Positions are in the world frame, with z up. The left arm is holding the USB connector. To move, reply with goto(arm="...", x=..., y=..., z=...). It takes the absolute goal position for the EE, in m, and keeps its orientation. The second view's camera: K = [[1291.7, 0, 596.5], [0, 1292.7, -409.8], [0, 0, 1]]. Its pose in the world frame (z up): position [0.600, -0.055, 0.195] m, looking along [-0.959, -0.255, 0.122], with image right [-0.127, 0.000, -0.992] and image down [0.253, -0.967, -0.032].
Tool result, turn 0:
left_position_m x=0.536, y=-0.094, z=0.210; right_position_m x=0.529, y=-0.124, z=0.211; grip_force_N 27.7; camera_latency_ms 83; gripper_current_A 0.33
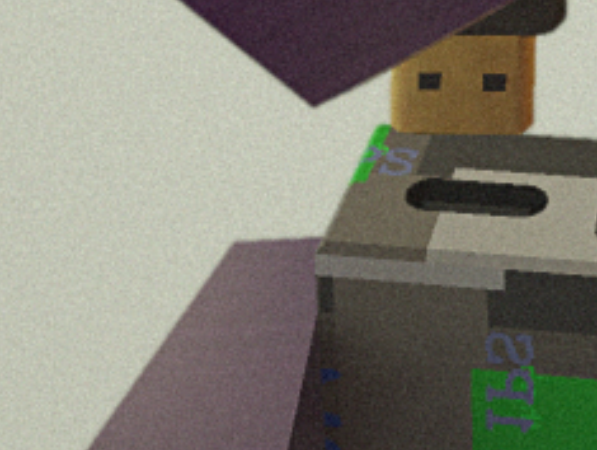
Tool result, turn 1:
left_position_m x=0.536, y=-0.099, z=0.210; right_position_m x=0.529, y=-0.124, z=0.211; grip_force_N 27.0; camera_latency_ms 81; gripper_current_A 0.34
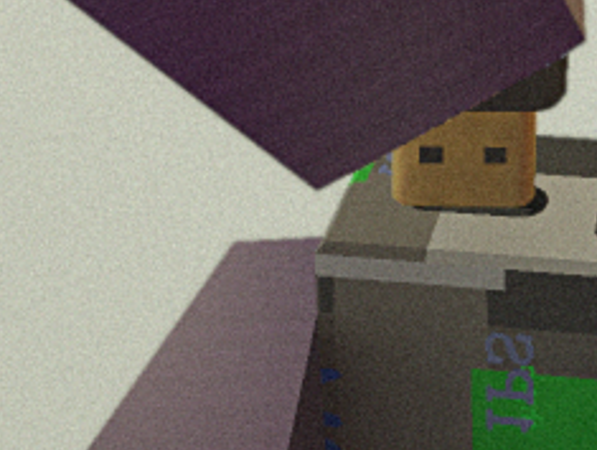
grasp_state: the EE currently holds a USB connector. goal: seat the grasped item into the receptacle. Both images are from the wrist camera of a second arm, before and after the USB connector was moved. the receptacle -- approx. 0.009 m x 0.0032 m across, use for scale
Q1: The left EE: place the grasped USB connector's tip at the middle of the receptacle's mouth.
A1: goto(arm="left", x=0.532, y=-0.102, z=0.210)
